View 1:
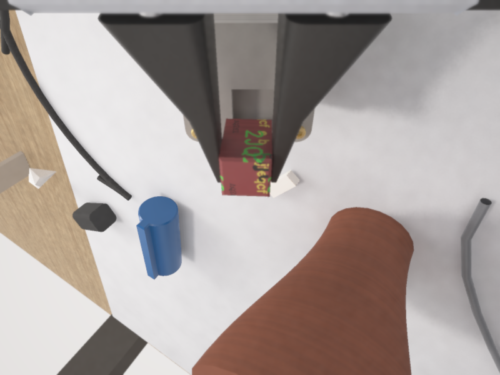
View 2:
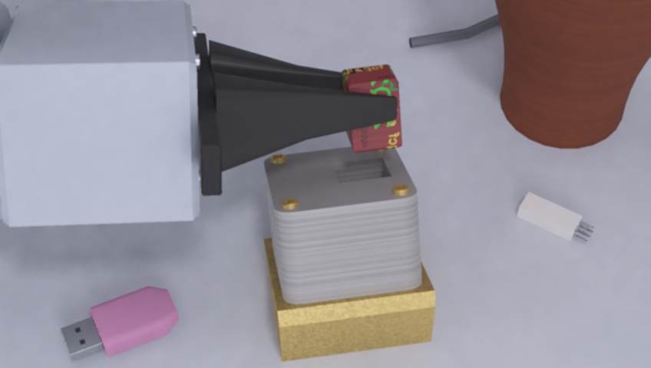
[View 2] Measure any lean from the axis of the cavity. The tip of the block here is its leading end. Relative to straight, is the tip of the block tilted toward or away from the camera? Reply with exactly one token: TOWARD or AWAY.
AWAY

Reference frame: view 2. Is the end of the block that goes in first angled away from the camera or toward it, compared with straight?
away

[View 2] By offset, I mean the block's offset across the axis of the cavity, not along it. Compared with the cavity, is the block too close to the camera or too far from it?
Too close

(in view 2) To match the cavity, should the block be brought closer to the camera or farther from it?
Farther

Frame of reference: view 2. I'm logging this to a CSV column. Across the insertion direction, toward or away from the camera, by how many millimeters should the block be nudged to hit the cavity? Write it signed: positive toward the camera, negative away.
-1.8

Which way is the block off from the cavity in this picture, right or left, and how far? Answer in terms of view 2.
Right, 5.2 mm
